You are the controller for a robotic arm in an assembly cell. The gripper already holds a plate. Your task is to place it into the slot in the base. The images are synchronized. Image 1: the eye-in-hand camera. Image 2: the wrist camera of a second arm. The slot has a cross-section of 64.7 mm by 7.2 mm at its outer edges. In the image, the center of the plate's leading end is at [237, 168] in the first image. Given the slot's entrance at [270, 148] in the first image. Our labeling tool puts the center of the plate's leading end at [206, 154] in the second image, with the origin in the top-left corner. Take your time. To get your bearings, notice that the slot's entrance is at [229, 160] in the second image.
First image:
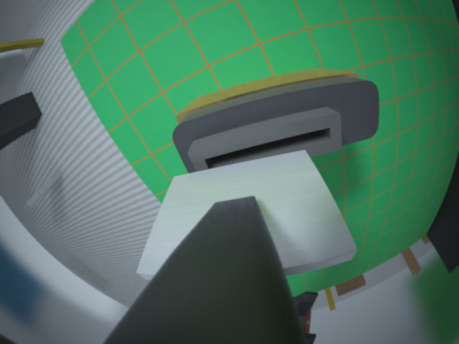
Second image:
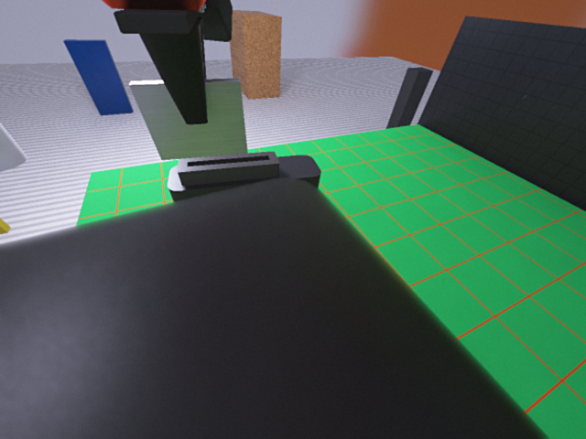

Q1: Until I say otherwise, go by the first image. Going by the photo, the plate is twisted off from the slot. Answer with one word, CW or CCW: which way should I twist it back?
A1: CCW

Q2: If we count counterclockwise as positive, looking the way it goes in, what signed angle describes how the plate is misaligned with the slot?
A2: -2°

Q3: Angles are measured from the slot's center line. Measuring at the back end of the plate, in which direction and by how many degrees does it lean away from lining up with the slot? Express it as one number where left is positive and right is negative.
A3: +2°

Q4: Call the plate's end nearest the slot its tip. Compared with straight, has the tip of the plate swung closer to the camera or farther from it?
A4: closer

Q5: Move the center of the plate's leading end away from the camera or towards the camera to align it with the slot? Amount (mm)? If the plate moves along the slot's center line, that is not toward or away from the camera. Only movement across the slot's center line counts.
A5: towards, 2.2 mm

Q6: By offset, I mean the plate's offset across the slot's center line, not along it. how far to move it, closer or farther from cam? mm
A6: closer, 2.2 mm
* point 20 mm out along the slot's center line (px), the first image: [279, 170]
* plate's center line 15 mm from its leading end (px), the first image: [237, 189]
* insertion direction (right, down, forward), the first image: [0.02, -0.53, 0.85]
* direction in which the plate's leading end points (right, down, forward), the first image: [0.04, -0.58, 0.81]
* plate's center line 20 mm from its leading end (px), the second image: [199, 129]
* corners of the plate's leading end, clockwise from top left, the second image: [162, 156], [247, 149], [247, 153], [161, 160]
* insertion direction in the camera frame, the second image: [-0.06, 0.71, 0.70]
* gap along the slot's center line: 7.6 mm
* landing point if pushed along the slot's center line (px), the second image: [208, 163]
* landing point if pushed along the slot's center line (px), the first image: [237, 160]

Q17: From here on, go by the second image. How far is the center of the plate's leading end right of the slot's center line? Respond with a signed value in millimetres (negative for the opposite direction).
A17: -16.9

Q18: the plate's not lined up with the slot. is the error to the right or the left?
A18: to the left
